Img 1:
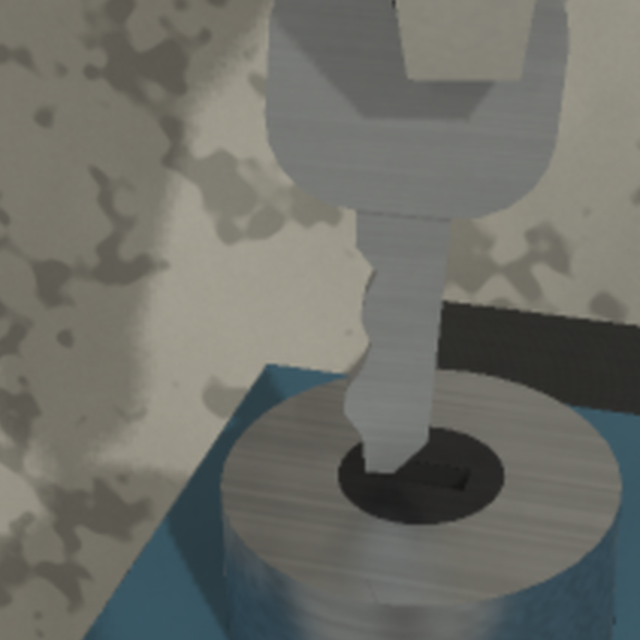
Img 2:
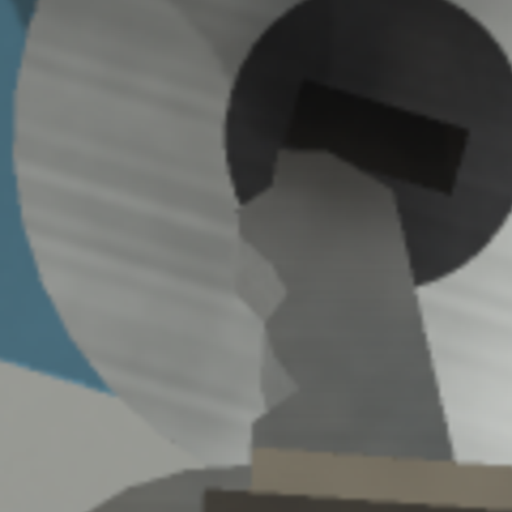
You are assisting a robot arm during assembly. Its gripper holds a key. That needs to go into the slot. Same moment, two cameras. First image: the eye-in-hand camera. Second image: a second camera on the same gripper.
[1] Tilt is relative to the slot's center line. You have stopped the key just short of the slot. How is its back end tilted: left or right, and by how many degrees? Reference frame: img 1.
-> Right, 5°
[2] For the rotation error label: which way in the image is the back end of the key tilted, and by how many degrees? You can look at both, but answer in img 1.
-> Right, 5°
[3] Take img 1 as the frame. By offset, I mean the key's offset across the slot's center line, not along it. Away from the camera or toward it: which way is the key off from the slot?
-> toward
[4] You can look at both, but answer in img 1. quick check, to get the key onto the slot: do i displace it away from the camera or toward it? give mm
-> away from the camera, 1 mm
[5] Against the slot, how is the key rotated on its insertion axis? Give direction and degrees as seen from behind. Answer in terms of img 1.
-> Anticlockwise 13°
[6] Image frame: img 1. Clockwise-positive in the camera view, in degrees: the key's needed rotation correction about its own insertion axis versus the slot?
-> 13°
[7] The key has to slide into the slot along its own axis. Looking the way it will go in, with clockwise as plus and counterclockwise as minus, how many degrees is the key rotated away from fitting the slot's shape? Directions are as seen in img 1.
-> -13°
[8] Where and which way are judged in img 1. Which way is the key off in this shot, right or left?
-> It's off to the left.
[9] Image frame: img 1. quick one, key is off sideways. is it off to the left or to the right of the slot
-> to the left
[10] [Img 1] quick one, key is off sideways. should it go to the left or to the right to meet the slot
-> to the right
